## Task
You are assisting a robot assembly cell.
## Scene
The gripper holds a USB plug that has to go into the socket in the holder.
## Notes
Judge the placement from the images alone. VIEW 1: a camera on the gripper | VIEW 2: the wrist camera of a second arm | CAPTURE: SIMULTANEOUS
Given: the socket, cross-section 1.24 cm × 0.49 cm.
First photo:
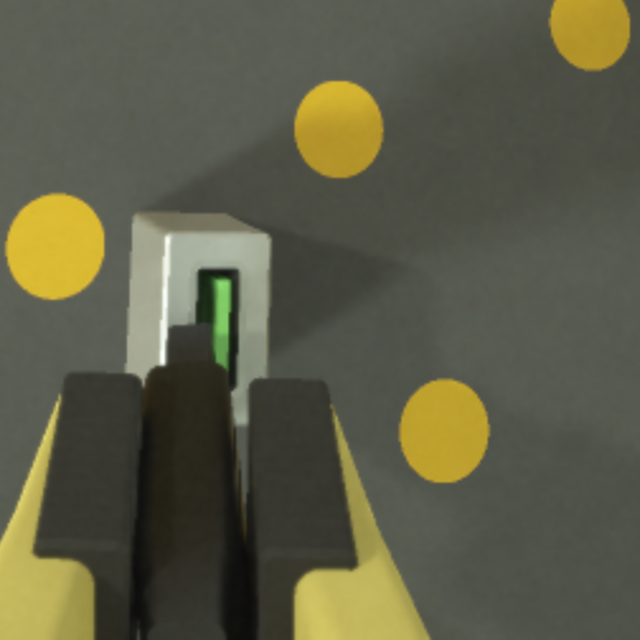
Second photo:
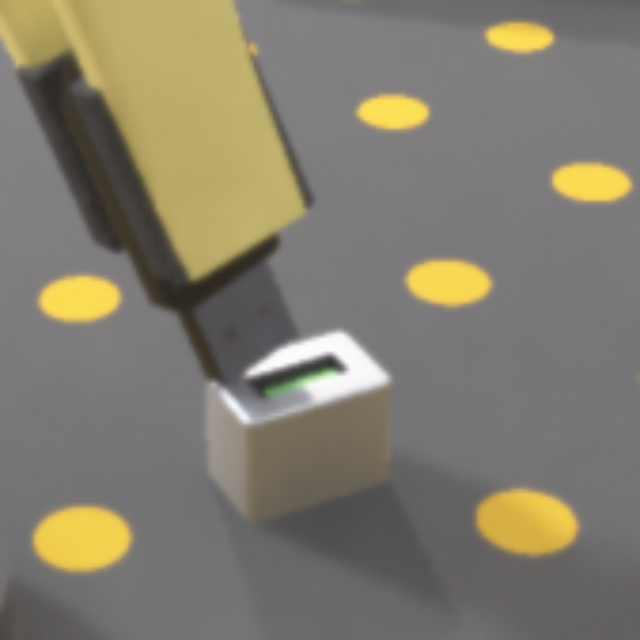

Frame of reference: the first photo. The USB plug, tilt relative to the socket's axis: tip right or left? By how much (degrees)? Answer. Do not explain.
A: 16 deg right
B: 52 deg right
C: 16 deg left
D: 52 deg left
A

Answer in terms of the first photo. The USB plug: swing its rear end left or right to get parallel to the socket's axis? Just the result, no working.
right

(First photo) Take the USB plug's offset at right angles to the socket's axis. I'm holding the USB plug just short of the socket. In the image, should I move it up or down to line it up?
up

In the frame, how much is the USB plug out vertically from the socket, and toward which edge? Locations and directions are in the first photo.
4 mm, toward the bottom edge

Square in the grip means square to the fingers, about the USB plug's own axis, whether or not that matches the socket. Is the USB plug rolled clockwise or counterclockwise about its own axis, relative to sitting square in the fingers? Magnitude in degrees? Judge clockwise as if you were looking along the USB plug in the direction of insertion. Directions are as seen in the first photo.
7 deg counterclockwise

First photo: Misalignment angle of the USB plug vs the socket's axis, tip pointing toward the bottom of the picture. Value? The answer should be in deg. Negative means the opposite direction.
-14

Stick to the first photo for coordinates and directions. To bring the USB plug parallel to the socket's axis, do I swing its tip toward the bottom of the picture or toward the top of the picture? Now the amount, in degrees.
14 deg down

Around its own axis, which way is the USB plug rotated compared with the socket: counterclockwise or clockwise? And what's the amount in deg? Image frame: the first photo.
11 deg counterclockwise
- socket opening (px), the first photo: (216, 328)
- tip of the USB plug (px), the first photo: (195, 378)
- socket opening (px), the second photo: (297, 374)
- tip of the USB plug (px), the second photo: (253, 359)
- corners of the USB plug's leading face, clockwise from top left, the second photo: (206, 381), (279, 329), (301, 336), (227, 389)
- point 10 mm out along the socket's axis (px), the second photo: (297, 305)
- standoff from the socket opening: 2 mm
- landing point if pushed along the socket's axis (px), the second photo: (253, 372)
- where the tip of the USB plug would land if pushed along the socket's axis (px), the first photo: (190, 373)
